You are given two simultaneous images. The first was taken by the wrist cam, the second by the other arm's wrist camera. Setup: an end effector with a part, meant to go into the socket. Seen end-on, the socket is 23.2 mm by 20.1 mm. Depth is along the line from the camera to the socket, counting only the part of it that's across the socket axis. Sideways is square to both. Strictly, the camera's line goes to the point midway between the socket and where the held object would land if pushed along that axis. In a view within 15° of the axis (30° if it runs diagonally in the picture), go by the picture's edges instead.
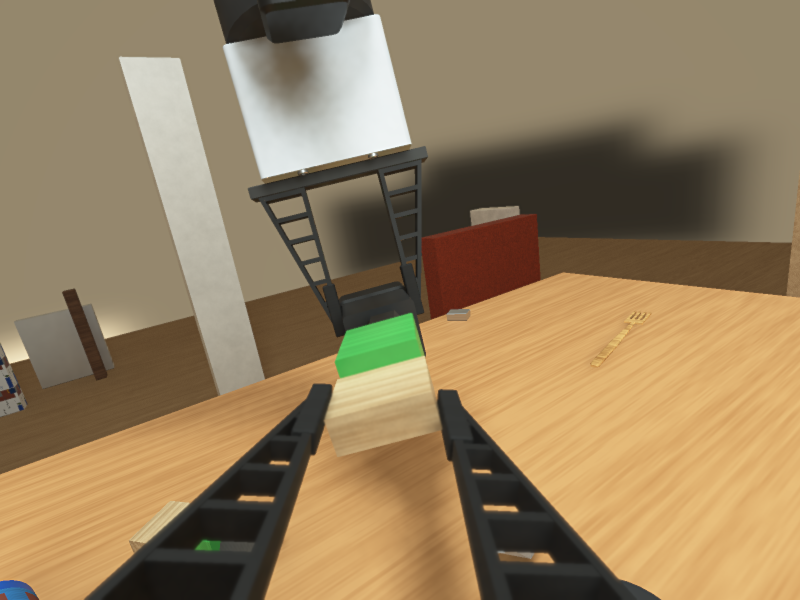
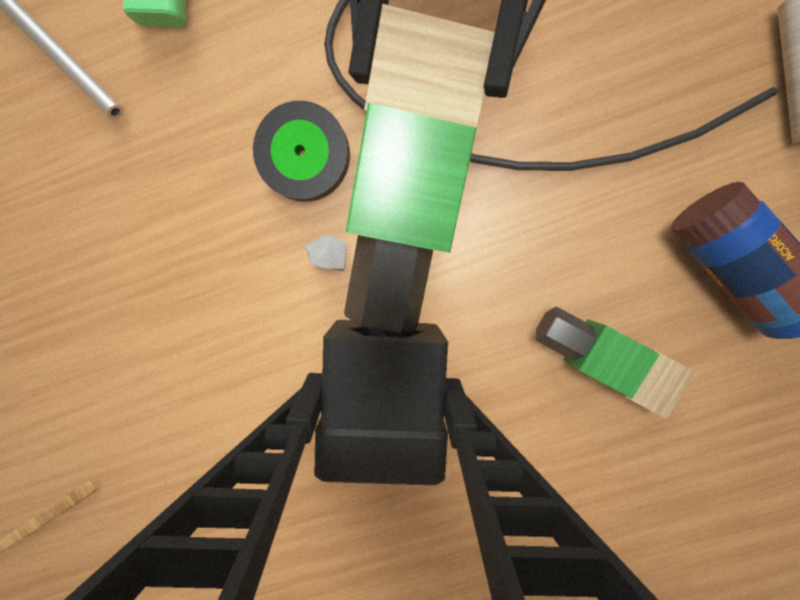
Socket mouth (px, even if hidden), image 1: (385, 338)
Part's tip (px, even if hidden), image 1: (388, 332)
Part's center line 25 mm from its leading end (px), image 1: (387, 350)
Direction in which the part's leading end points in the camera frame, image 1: [-0.01, -0.23, 0.97]
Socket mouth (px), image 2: (386, 329)
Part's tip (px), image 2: (380, 322)
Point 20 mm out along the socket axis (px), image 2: (389, 265)
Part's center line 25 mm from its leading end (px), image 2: (396, 240)
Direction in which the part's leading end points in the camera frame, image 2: [-0.19, 0.97, 0.14]
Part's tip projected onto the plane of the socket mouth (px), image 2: (380, 331)
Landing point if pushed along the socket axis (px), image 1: (387, 330)

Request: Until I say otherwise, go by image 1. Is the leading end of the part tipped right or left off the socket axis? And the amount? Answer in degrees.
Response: 8° right

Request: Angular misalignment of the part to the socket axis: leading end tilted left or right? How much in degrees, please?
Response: 8° right

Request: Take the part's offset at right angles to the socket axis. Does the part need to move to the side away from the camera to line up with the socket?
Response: Yes

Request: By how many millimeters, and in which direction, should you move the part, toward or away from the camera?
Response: 3 mm away from the camera

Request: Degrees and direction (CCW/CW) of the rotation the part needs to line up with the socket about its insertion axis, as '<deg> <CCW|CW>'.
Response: 2 CW

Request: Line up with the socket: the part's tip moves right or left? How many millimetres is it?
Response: 2 mm left

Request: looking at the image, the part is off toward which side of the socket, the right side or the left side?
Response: the right side

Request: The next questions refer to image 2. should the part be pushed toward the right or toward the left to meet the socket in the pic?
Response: toward the right
